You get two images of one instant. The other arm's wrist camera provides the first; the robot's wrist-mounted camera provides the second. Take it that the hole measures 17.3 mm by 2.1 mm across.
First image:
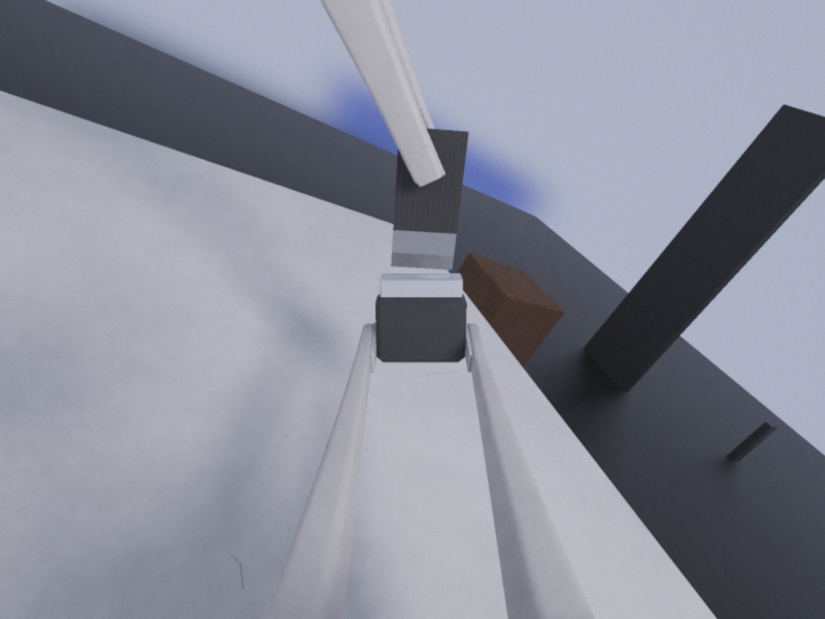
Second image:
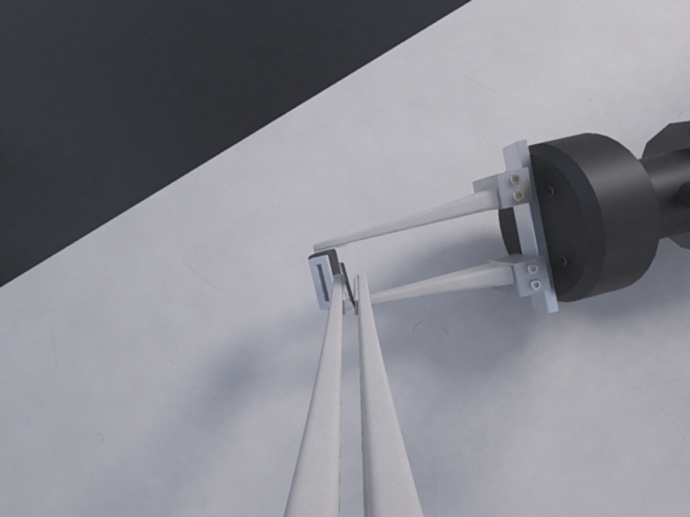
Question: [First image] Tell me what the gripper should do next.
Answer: Tilt the held piece's tail end 5° left and 9° farther from the camera, pivoting on its tip. Roll it 2° clockwise, as seen from its tail end. Shift the held piece 11.1 mm farther from the camera. Then guide it straight in.

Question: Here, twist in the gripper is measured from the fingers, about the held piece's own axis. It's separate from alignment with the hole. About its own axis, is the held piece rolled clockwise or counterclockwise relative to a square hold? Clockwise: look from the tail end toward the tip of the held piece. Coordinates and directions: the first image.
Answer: counterclockwise
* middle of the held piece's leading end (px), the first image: (421, 267)
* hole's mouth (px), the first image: (421, 276)
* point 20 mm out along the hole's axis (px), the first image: (421, 207)
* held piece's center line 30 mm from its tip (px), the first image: (432, 150)
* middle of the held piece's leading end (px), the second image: (345, 280)
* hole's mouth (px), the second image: (322, 283)
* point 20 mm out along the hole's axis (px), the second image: (314, 291)
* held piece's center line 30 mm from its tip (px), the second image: (348, 284)
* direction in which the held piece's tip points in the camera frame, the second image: [-0.04, 0.00, 1.00]
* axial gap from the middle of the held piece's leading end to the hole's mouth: 5.3 mm
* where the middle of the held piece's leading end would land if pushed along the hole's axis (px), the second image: (346, 278)
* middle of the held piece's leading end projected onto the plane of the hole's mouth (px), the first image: (421, 286)

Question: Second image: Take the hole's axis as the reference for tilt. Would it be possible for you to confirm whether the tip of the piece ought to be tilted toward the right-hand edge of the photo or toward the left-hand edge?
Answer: It ought to be tilted toward the right-hand edge.
